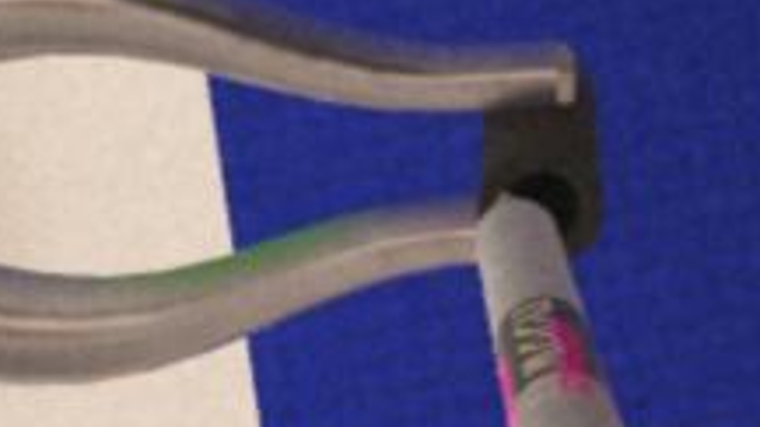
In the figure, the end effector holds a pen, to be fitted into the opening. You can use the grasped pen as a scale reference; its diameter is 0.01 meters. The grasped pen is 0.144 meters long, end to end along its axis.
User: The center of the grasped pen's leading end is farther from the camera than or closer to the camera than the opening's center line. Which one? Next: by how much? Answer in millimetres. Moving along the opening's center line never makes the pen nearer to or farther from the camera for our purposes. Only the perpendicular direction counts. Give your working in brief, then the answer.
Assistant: Leading end at (505, 196), opening at (541, 209)
Gap along the axis ≈ 2.7 mm
Pushed straight in, it lands at (505, 189)
Its miss has a component of 18.7 px closer to the camera
Scale that way ≈ 7.14 px/mm
Offset = 18.7 / 7.14 = 2.6 mm
=> Closer, 2.6 mm

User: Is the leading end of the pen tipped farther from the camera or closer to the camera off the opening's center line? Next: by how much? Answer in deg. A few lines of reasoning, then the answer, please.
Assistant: If it were straight, the pen would be seen about 19° from end-on
It's seen about 14° from end-on
Its tail end leans 19 - 14 = 5° closer to the camera, so its leading end points farther from the camera
=> Farther, 5°

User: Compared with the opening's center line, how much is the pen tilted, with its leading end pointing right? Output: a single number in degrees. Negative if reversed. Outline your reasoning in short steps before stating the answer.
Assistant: Leading end at (505, 196)
50 mm back along its center line: (532, 301)
If it were straight, that would be at (500, 342)
The difference has a component of 32.0 px right
At about 9.09 px/mm, that's 32.0 / 9.09 = 3.5 mm
Its tail end leans asin(3.5 / 50) = 4° that way, so its leading end points left
=> -4

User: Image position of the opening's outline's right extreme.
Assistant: (580, 209)
